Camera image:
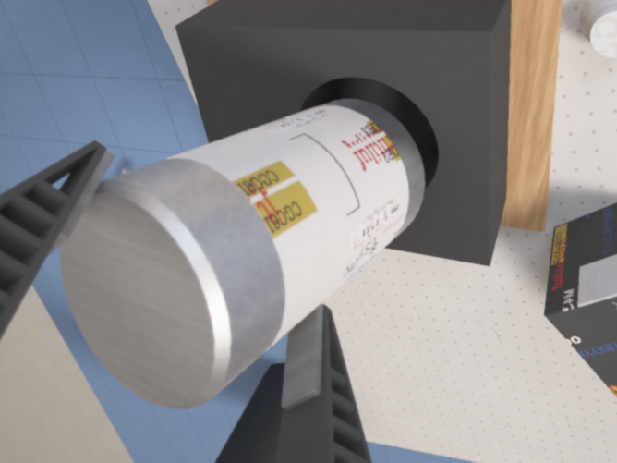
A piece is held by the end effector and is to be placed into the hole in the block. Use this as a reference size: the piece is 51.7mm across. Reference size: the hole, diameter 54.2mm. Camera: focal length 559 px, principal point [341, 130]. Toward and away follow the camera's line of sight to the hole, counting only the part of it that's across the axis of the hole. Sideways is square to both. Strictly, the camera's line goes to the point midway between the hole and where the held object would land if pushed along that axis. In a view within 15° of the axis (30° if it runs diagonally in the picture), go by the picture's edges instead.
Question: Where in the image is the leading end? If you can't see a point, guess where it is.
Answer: [358, 169]

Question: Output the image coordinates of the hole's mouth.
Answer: [364, 145]

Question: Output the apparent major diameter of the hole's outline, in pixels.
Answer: 150 px

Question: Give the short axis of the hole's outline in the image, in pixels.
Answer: 117 px

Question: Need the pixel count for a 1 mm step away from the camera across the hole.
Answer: 2.2

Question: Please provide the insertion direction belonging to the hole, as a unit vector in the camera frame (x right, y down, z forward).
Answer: [0.37, -0.50, 0.78]

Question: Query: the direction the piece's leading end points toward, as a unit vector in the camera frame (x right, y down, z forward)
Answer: [0.52, -0.23, 0.83]

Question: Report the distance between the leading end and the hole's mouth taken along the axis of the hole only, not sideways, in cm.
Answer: 0.87 cm

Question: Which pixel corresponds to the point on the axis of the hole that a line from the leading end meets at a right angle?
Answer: [356, 158]

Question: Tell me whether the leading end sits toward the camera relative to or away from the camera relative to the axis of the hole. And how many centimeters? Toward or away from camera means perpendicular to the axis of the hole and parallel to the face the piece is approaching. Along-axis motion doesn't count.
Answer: away, 0.40 cm

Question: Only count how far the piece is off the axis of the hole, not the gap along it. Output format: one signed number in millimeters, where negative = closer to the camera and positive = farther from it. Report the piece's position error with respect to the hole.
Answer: 4.0

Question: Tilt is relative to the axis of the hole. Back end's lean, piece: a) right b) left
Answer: b

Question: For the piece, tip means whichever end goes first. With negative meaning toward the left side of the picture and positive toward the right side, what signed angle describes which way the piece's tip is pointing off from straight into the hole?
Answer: +16°

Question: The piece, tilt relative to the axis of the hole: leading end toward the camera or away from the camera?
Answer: away

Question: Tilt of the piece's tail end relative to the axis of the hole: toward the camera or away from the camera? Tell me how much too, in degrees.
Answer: toward, 10 degrees
